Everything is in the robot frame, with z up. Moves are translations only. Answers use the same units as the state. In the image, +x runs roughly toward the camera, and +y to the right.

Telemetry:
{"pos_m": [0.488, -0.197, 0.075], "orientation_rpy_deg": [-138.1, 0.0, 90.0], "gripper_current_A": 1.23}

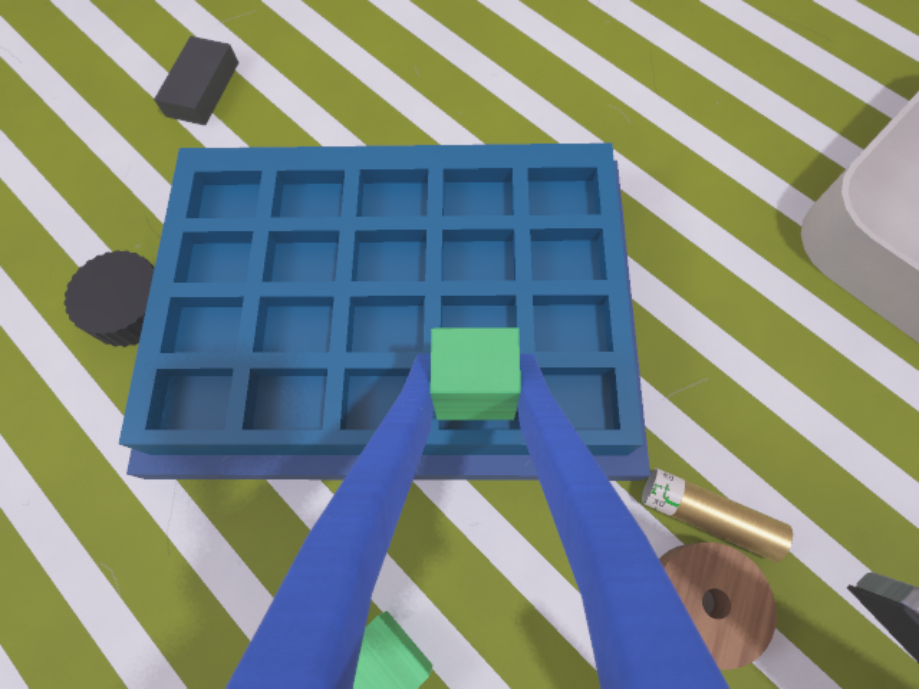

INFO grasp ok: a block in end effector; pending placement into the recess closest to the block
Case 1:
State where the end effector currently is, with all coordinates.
[0.488, -0.197, 0.075]
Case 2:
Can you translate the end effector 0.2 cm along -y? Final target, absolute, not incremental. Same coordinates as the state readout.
[0.488, -0.199, 0.075]
